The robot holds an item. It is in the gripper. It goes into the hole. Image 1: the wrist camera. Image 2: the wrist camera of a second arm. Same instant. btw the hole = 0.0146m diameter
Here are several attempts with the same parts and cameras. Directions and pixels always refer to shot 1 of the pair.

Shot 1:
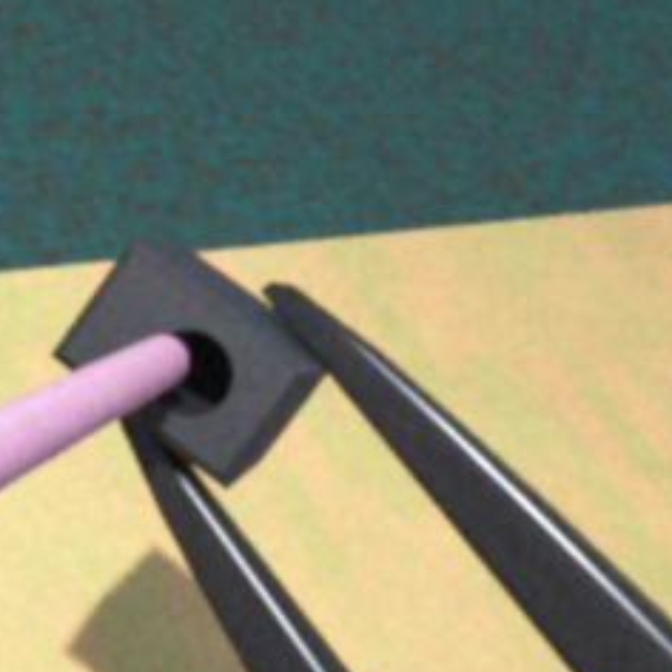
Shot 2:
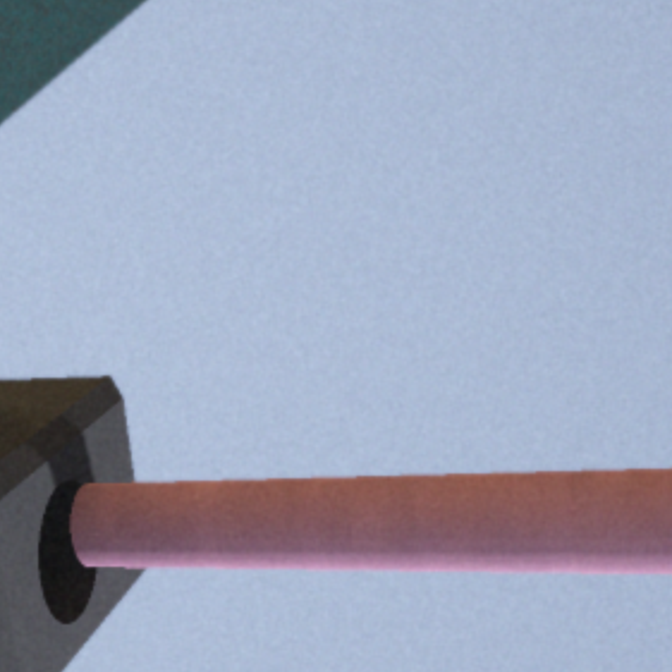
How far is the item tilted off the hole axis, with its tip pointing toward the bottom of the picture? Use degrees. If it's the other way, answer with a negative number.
-3
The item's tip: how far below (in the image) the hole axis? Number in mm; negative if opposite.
-1.9
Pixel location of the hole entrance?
[189, 373]
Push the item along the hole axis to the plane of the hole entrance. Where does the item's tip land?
[163, 360]

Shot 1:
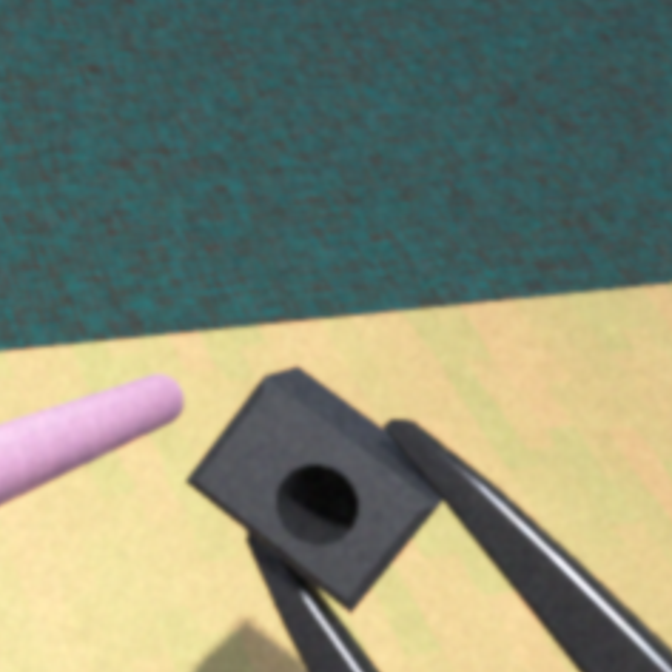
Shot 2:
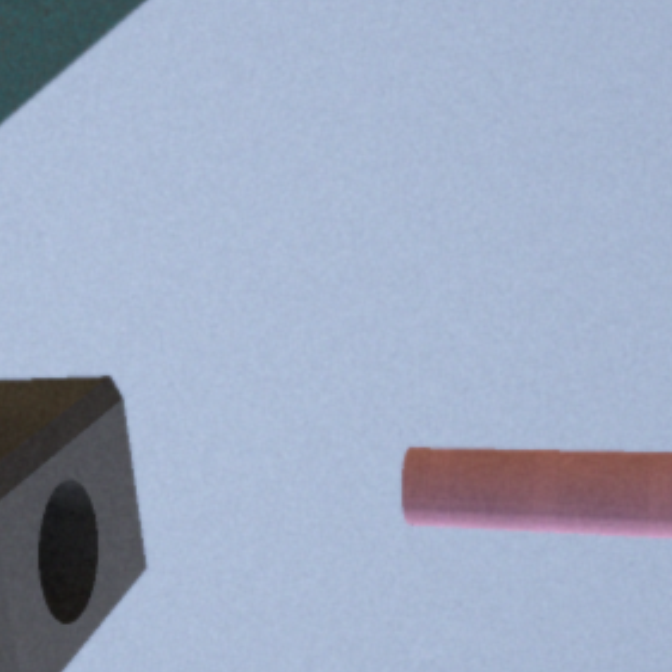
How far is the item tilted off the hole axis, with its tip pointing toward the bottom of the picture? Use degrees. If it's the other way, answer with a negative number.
-1
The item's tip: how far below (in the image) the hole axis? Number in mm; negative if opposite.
-20.0
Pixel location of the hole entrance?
[316, 504]
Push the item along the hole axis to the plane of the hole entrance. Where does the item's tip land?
[198, 389]
